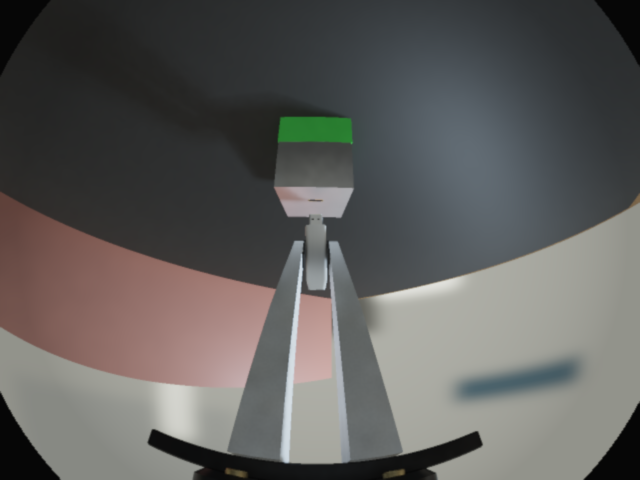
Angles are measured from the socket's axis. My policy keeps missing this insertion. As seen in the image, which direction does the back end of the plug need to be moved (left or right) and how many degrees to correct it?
Left, 2 degrees
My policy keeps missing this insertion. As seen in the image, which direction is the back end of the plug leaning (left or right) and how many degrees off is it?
Right, 2 degrees
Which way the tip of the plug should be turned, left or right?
It should be turned to the right.
